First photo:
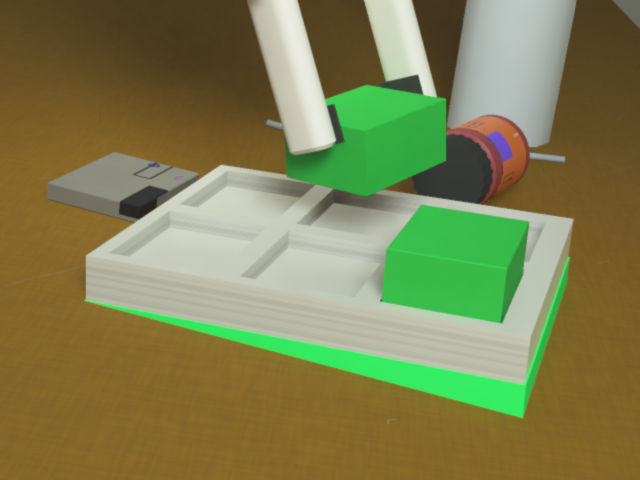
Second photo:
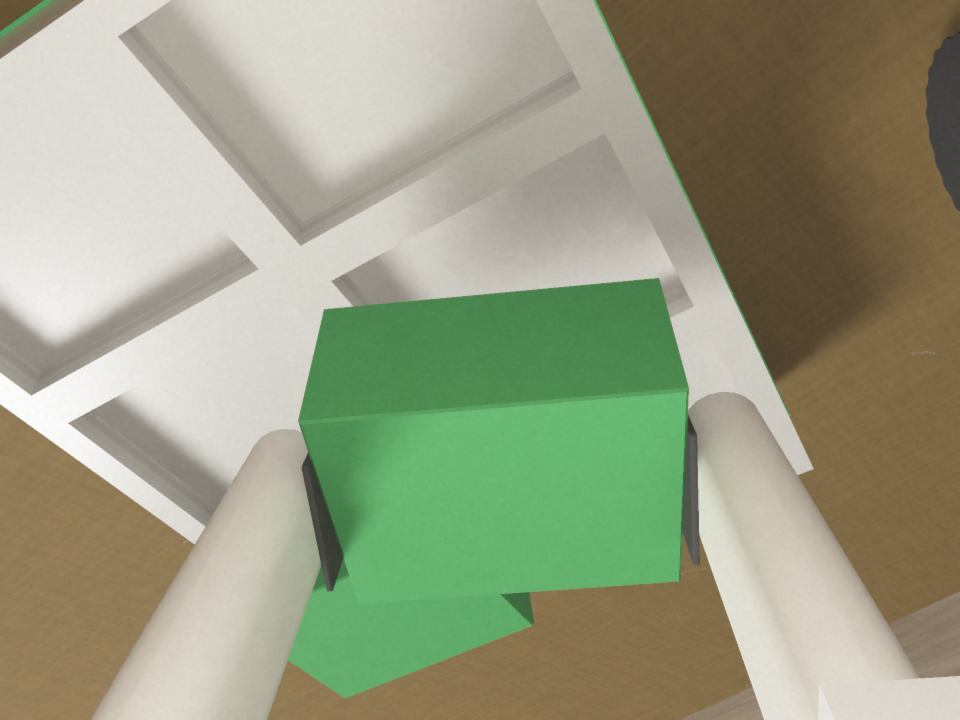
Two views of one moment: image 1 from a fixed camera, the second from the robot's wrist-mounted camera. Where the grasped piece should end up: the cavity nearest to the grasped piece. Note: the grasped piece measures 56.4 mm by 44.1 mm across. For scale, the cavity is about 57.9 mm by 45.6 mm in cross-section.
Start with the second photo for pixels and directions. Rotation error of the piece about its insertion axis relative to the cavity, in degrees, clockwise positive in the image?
+23
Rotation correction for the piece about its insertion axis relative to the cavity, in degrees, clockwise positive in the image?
-23
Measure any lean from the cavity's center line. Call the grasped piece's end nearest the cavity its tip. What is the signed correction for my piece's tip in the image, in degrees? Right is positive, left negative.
-5°
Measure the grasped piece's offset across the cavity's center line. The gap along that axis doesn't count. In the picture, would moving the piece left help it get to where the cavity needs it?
No
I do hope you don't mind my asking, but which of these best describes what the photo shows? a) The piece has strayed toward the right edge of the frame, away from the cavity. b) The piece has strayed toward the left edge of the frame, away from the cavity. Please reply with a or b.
b
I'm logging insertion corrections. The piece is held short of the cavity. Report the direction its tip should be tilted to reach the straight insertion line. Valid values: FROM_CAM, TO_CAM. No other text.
TO_CAM
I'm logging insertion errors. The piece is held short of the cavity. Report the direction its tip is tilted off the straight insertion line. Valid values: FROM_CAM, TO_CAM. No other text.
FROM_CAM
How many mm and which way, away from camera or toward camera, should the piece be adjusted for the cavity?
3.9 mm toward the camera.
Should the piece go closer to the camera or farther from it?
Closer
